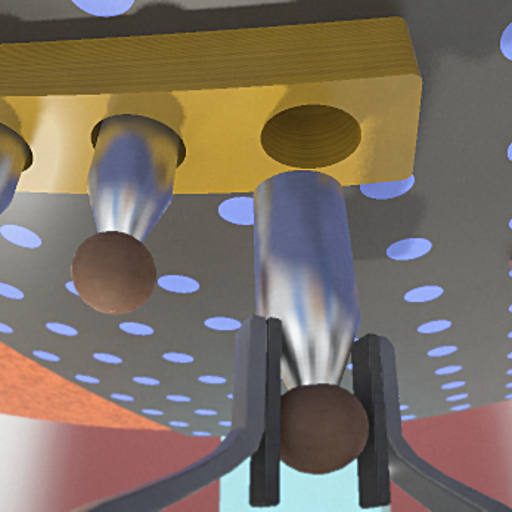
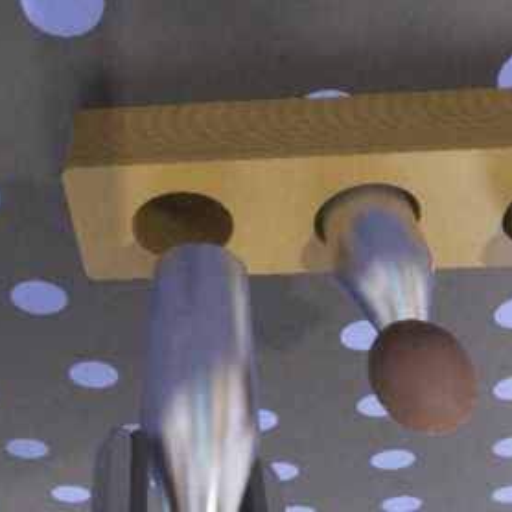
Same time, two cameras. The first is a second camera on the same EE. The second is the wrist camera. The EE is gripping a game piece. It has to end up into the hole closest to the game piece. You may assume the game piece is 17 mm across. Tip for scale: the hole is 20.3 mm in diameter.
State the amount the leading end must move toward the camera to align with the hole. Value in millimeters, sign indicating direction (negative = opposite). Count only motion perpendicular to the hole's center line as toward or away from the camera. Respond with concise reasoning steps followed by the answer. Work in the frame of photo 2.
Photo 2: leading end at (199, 272), hole at (182, 227)
Photo 1: leading end at (298, 193), hole at (311, 138)
Let g be the gap along the axis, d the offset away from photo 2's camera, and s the offset to the right in photo 2
s ≈ 3.0 mm
In photo 2 it looks 7.7 mm out along the axis: 0.77 g + 0.63 d - 0.01 s = 7.7
In photo 1 it looks 10.4 mm out along the axis: 0.77 g - 0.63 d - 0.01 s = 10.4
Solving: g = 11.8 mm, d = -2.1 mm
Answer: -2.1
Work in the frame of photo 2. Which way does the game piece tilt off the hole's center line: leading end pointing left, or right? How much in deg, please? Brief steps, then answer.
Leading end at (199, 272)
30 mm back along its center line: (199, 462)
If it were straight, that would be at (208, 465)
The difference has a component of 8.4 px left
At about 7.4 px/mm, that's 8.4 / 7.4 = 1.1 mm
Its rear end leans asin(1.1 / 30) = 2° that way, so its leading end points right
Answer: right, 2°
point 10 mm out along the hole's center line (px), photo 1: (313, 179)
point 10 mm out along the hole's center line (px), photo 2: (183, 271)
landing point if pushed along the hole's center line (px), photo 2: (197, 219)
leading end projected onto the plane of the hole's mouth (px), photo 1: (296, 146)
